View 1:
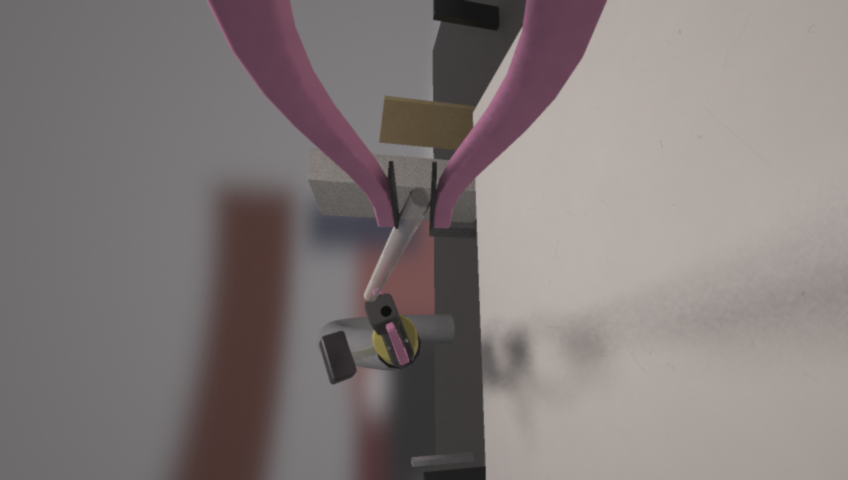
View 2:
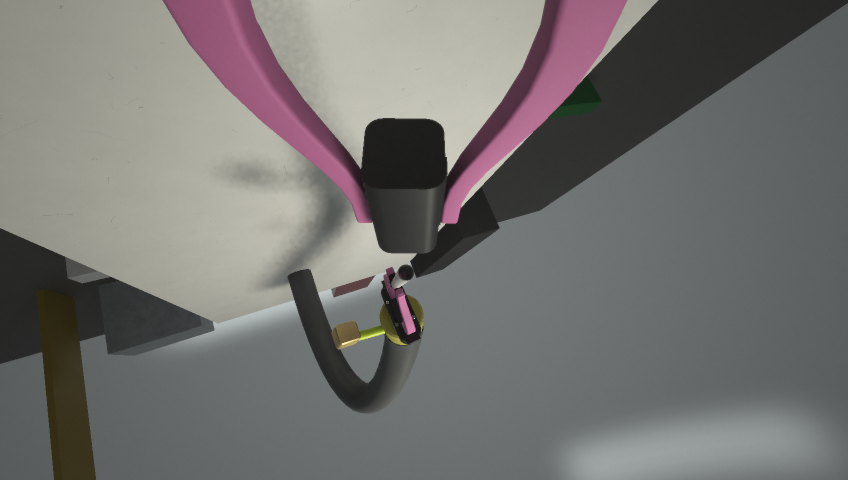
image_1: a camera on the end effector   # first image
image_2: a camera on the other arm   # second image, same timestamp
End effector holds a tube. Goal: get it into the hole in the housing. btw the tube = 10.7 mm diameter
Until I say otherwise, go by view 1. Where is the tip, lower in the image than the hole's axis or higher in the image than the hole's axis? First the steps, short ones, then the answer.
Tip at x=370, y=295, hole at x=386, y=311
Gap along the axis ≈ 59.0 mm
Pushed straight in, it lands at x=378, y=312
Its miss has a component of 1.3 px down in the image
Scale that way ≈ 1.02 px/mm
Offset = 1.3 / 1.02 = 1.3 mm
Answer: Lower
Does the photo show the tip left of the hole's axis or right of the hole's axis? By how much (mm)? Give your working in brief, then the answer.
Tip at x=370, y=295, hole at x=386, y=311
Gap along the axis ≈ 59.0 mm
Pushed straight in, it lands at x=378, y=312
Its miss has a component of 7.2 px left
Scale that way ≈ 1.02 px/mm
Offset = 7.2 / 1.02 = 7.1 mm
Answer: 7.1 mm left
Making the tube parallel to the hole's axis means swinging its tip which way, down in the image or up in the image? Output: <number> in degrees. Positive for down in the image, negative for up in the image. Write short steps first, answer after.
Tip at x=370, y=295
50 mm back along its center line: x=381, y=274
If it were straight, that would be at x=360, y=274
The difference has a component of 0.6 px up in the image
At about 1.4 px/mm, that's 0.6 / 1.4 = 0.4 mm
Its tail end leans asin(0.4 / 50) = 0° that way
Answer: 0
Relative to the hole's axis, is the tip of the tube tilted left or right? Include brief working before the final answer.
Tip at x=370, y=295
50 mm back along its center line: x=381, y=274
If it were straight, that would be at x=360, y=274
The difference has a component of 20.2 px right
At about 1.47 px/mm, that's 20.2 / 1.47 = 13.7 mm
Its tail end leans asin(13.7 / 50) = 16° that way, so its tip points left
Answer: Left
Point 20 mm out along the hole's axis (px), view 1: x=384, y=306
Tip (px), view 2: x=405, y=272
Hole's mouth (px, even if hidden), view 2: x=399, y=218
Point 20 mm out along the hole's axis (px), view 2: x=401, y=236
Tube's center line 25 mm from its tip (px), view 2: x=403, y=275
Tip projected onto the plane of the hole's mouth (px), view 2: x=402, y=231
